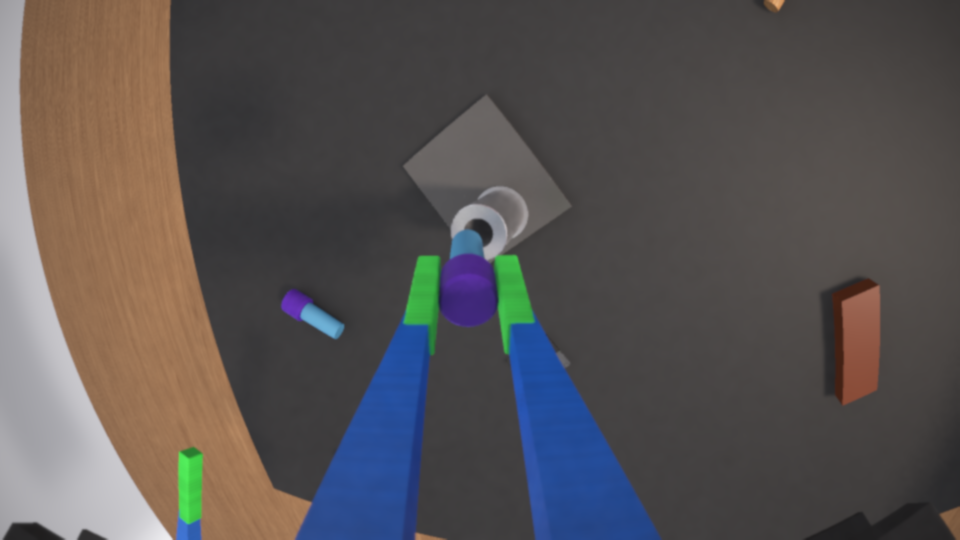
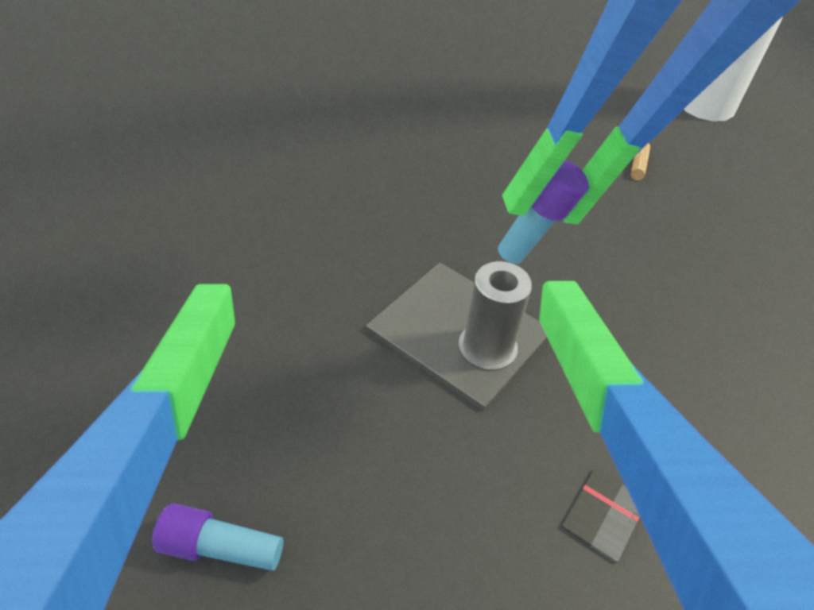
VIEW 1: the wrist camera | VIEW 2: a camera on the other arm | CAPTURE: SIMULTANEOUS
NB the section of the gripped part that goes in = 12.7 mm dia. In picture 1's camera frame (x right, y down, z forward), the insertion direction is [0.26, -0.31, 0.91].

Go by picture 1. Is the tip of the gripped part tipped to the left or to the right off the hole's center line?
Left
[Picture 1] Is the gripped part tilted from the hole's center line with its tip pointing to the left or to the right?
Left
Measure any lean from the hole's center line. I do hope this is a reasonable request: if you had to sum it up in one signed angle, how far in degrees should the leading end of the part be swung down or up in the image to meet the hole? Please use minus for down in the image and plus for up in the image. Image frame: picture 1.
-7°
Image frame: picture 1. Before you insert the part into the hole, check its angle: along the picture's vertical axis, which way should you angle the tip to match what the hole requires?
Down
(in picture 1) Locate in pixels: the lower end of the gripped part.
(467, 243)
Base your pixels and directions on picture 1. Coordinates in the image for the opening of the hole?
(478, 233)
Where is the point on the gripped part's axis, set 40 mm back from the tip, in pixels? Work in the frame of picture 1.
(468, 294)
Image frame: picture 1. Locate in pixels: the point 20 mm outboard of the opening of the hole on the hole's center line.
(464, 245)
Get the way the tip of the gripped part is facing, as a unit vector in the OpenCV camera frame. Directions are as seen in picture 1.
[-0.04, -0.44, 0.90]
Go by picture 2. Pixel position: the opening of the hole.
(503, 280)
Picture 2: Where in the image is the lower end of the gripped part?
(510, 252)
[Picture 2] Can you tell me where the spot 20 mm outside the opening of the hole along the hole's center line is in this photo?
(511, 247)
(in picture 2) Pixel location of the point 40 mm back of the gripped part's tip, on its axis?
(562, 184)
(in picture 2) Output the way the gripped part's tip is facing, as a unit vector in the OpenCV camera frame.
[-0.36, 0.58, 0.73]
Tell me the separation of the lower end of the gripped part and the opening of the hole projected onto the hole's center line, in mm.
17 mm
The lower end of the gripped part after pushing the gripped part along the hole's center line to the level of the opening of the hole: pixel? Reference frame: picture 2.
(503, 281)
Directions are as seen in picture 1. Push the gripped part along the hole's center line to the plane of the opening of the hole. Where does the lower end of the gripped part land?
(478, 233)
